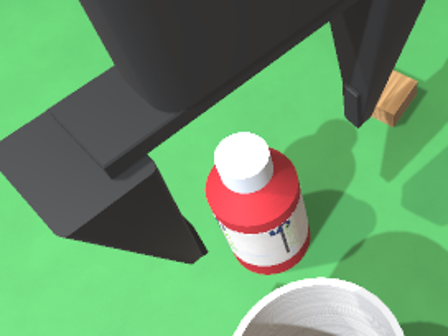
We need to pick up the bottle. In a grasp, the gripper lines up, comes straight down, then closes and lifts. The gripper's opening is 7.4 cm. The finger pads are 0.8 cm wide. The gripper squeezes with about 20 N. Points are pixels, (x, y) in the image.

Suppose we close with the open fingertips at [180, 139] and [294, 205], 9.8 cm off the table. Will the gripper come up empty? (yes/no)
no
